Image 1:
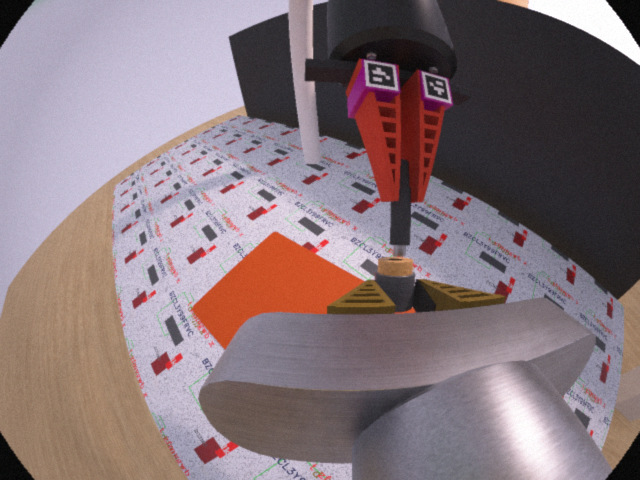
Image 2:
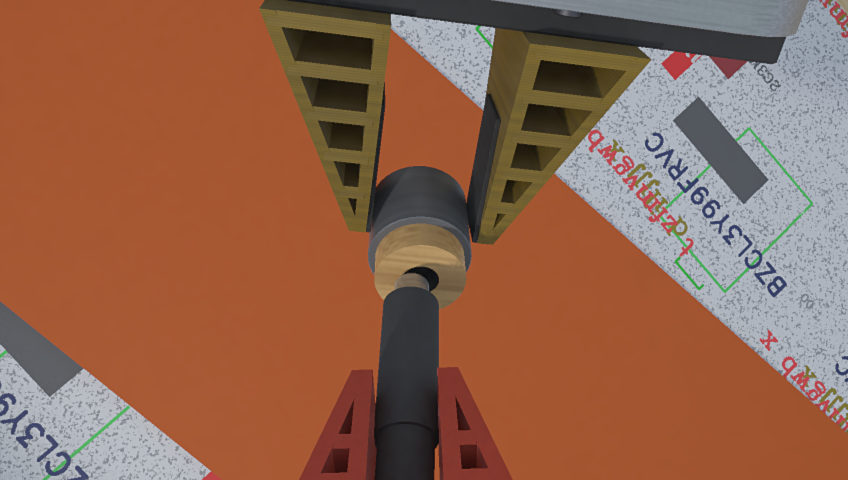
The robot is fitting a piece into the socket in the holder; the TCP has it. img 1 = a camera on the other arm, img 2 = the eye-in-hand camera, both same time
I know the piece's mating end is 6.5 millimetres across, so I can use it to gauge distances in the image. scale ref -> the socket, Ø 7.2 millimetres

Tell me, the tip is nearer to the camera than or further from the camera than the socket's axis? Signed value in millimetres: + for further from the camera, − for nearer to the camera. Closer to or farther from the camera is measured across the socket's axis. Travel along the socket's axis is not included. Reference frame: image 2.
-0.5

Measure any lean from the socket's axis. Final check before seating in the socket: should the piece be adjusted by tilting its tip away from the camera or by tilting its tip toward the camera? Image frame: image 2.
It should be adjusted by tilting its tip 2.5° away from the camera.

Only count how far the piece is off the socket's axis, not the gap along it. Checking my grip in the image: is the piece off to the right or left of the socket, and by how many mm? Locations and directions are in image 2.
Left, 1.7 mm

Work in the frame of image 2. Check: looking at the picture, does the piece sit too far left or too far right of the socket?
Too far left
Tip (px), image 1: [399, 256]
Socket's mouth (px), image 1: [395, 259]
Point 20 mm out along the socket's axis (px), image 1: [396, 218]
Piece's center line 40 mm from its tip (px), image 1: [400, 175]
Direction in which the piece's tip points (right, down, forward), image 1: [-0.04, 1.00, 0.02]
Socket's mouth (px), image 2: [420, 280]
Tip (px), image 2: [411, 284]
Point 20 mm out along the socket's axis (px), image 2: [422, 360]
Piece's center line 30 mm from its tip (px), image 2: [406, 420]
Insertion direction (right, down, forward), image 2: [-0.02, -0.64, 0.77]
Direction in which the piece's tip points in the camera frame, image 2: [0.01, -0.67, 0.74]
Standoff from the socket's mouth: 1.8 mm
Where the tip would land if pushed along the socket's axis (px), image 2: [411, 278]
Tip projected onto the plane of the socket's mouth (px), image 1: [399, 259]
